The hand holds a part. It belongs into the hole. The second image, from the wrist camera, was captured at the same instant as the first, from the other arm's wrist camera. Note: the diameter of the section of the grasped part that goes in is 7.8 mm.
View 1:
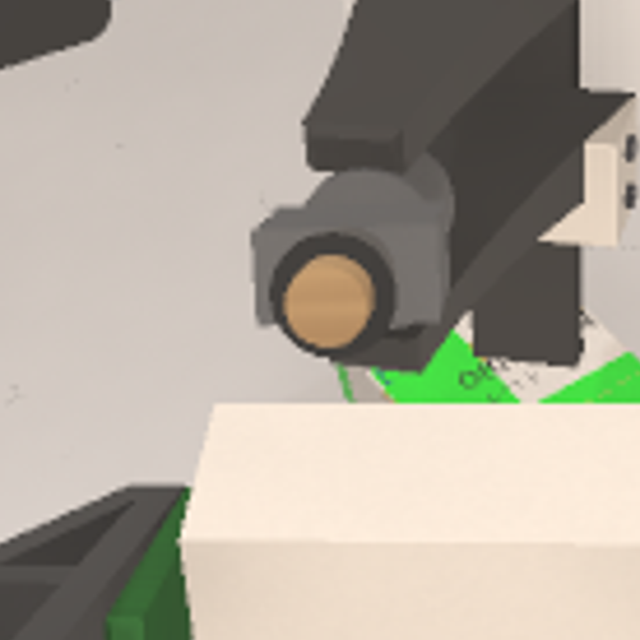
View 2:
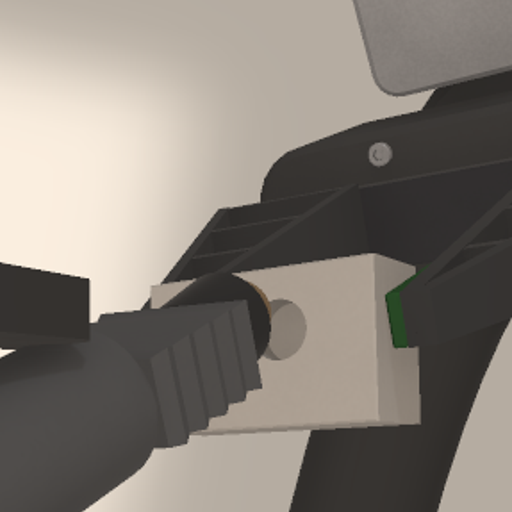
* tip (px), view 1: (326, 306)
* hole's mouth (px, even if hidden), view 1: (417, 497)
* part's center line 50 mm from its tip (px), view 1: (377, 225)
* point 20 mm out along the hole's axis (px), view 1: (430, 351)
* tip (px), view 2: (243, 310)
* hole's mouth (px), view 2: (278, 329)
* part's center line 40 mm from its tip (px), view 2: (59, 423)
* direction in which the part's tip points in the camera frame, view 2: [0.56, -0.38, 0.74]
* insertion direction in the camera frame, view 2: [0.61, -0.02, 0.79]
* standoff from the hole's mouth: 28.9 mm
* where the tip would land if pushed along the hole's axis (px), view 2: (343, 330)
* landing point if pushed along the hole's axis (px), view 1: (289, 507)

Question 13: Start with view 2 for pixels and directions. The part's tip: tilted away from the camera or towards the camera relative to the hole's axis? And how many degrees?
away, 5 degrees

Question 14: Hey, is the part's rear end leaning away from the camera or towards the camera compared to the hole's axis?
towards

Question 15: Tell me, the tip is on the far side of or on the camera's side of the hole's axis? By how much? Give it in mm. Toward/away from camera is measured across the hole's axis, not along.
camera's side, 9.9 mm

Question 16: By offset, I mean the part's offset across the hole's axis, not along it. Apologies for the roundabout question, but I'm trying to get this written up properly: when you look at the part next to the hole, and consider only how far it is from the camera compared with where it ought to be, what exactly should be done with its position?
Move it farther from the camera

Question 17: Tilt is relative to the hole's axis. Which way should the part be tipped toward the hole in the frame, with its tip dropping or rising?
dropping

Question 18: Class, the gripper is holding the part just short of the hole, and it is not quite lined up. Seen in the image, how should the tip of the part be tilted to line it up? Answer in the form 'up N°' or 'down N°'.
down 21°

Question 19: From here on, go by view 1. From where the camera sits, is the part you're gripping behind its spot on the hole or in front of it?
Behind

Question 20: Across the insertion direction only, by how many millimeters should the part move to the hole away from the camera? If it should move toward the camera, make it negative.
-2.6 mm
